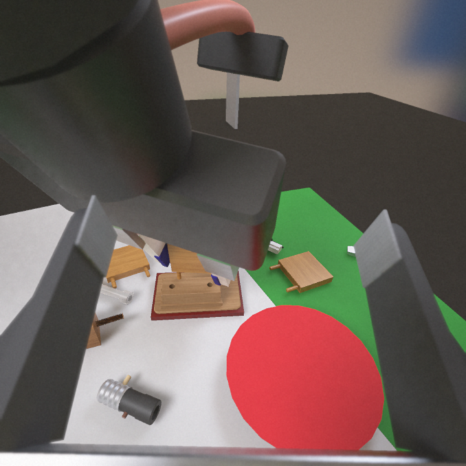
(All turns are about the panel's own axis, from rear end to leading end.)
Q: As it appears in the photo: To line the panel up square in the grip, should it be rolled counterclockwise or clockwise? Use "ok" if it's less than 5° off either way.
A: clockwise
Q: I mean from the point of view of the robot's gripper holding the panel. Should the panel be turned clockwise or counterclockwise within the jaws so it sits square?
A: clockwise
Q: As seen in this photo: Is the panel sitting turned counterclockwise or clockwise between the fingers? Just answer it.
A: counterclockwise
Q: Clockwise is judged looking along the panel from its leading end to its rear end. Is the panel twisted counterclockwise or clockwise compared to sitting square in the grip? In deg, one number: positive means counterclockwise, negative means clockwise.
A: -18
